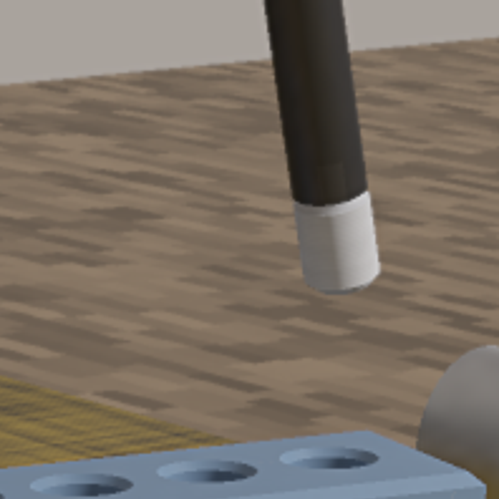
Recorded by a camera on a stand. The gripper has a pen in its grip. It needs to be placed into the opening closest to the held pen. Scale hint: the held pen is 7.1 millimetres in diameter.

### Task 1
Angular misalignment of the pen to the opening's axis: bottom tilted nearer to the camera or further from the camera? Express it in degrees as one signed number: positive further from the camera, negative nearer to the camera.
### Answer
14
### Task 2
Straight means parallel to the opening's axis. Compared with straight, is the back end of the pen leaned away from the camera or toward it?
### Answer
Toward the camera
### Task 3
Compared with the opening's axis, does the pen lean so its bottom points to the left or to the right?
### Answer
right
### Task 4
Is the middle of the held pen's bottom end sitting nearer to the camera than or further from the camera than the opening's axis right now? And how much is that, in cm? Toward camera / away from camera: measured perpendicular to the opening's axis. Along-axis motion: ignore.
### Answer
further, 0.2 cm
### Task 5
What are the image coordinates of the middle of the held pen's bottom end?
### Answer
(342, 283)
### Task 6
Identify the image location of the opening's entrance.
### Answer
(329, 458)
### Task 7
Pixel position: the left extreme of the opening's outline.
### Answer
(288, 457)
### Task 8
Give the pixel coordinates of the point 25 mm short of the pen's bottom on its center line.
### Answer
(307, 34)
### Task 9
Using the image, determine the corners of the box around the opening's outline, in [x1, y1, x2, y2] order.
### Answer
[288, 449, 370, 467]
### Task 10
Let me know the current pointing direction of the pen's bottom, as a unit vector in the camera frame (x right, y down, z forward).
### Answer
[0.12, 0.92, 0.38]
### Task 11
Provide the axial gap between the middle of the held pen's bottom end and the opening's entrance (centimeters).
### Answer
1.6 cm
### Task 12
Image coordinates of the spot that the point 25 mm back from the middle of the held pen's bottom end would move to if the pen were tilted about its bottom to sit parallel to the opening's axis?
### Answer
(344, 15)
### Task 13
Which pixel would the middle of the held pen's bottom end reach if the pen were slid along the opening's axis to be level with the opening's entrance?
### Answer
(341, 454)
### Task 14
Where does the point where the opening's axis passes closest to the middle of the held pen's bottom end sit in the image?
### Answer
(330, 286)
